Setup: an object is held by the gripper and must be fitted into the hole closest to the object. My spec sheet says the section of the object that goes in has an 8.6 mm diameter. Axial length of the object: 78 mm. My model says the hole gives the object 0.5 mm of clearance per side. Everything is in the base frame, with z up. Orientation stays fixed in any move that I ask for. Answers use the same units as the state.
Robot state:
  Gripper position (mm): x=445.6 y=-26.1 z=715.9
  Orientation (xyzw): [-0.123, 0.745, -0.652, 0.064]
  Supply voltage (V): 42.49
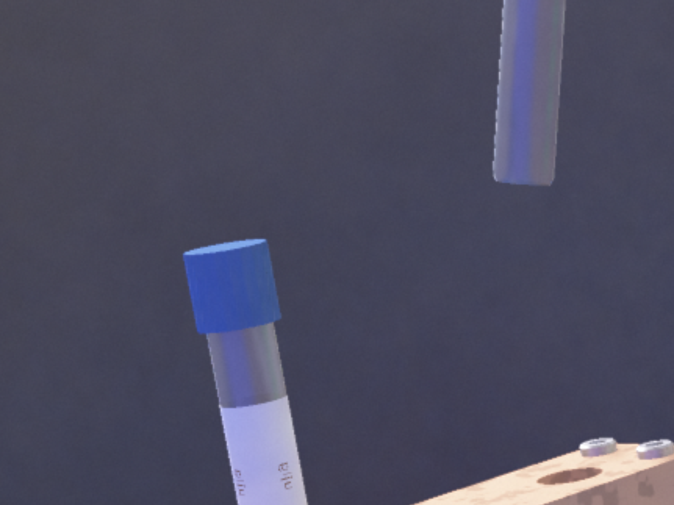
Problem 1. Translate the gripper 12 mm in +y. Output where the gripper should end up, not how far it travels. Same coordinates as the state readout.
x=445.6 y=-14.1 z=715.9
